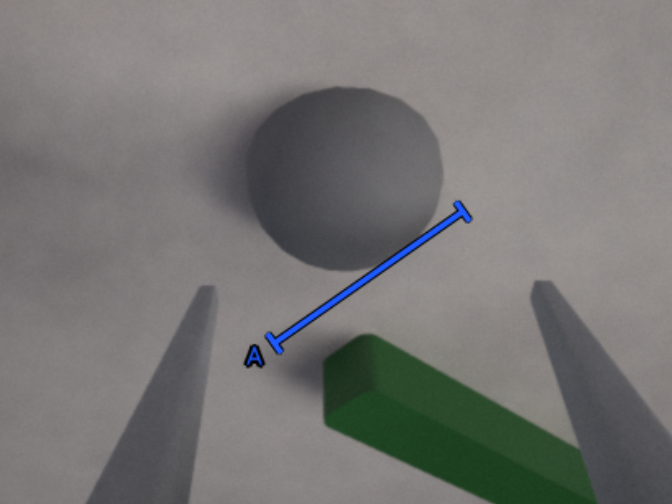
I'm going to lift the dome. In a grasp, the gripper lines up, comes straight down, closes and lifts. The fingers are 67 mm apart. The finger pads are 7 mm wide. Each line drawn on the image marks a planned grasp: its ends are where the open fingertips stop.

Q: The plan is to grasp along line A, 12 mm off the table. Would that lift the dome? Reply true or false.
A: false
